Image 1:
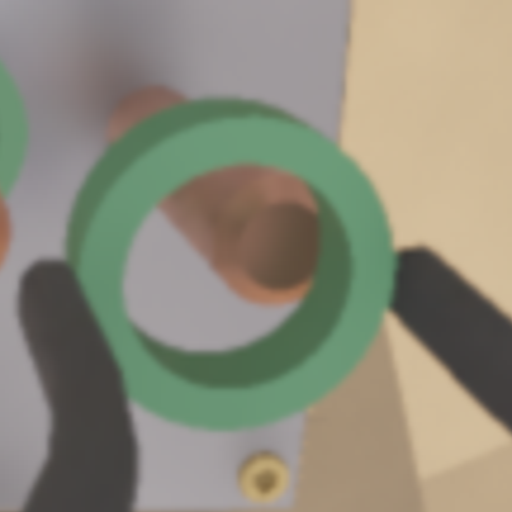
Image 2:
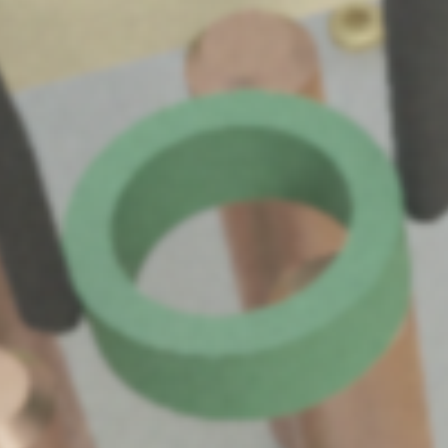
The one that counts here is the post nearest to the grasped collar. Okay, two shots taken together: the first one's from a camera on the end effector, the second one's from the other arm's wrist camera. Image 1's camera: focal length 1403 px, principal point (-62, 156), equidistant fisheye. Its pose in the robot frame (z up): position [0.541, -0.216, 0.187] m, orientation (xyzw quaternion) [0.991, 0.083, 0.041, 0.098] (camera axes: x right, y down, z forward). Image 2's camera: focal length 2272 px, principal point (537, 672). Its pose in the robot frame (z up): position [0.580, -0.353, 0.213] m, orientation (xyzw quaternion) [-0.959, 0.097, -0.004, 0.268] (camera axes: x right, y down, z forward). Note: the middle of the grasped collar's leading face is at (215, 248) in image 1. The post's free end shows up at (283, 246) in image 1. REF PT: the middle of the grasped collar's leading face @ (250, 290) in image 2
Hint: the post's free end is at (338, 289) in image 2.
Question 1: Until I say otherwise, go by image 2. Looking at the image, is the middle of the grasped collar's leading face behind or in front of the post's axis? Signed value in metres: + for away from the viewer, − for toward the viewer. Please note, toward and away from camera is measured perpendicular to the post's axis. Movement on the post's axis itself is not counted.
-0.0003
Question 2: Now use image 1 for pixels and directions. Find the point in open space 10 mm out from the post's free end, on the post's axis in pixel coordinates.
(323, 281)
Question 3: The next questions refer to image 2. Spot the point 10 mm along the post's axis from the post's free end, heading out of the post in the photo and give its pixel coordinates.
(321, 197)
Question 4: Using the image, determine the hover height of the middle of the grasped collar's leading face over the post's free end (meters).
0.0021 m
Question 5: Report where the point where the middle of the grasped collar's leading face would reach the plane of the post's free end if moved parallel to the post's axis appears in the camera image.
(254, 308)
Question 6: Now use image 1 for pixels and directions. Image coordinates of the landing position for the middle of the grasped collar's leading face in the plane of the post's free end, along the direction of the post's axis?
(208, 241)
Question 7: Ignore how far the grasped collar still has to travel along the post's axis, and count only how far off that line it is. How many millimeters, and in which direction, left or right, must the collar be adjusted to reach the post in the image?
6.4 mm, right
